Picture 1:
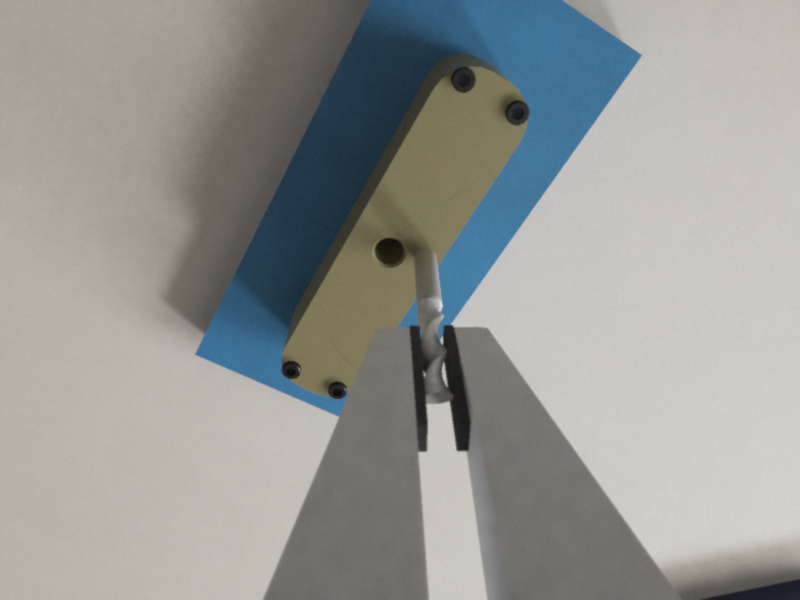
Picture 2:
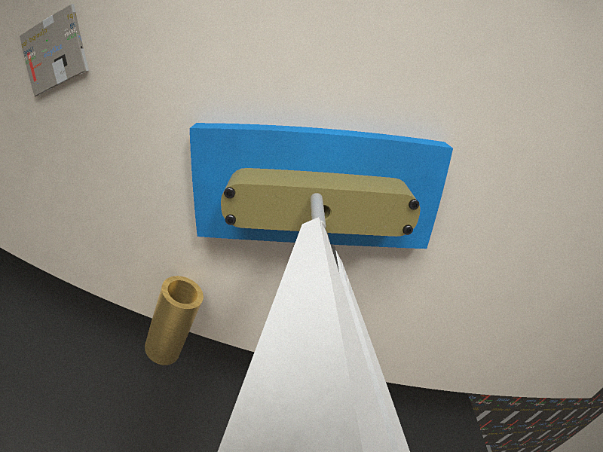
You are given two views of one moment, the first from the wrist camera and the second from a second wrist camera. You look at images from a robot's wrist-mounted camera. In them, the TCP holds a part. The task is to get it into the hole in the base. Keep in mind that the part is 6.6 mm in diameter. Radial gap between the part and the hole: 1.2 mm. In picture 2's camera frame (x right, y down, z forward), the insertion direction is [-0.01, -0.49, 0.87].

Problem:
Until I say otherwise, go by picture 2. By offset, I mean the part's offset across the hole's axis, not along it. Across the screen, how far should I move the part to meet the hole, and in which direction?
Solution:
2 mm to the right
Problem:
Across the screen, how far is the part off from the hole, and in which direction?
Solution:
2 mm to the left
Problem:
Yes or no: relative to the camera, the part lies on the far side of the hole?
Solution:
No
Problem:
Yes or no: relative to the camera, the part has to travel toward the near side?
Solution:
No
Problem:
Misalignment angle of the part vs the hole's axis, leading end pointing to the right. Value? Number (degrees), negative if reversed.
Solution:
0
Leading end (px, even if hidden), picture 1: (425,257)
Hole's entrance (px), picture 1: (389,252)
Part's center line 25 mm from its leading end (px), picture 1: (428,295)
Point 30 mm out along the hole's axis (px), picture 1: (389,299)
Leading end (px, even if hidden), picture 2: (316,197)
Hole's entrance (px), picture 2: (322,212)
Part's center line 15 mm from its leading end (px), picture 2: (317,210)
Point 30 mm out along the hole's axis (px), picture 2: (326,241)
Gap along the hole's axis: 1 mm
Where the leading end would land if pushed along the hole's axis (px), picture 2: (316,196)
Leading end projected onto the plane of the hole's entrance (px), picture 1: (424,255)
